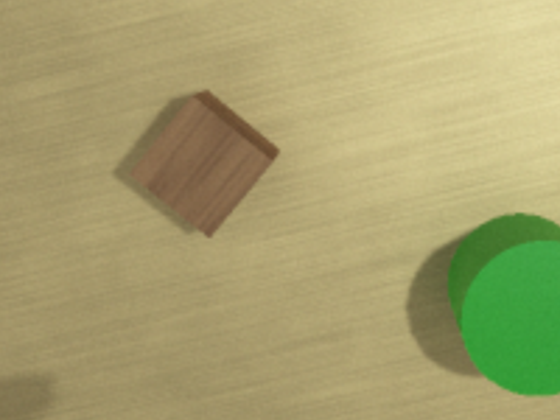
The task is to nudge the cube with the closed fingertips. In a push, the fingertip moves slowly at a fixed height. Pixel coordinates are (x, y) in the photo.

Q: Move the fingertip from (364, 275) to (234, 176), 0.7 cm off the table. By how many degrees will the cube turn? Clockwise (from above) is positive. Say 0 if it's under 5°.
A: 0

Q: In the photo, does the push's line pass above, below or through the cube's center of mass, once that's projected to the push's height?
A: Through it

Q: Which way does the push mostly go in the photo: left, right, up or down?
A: left
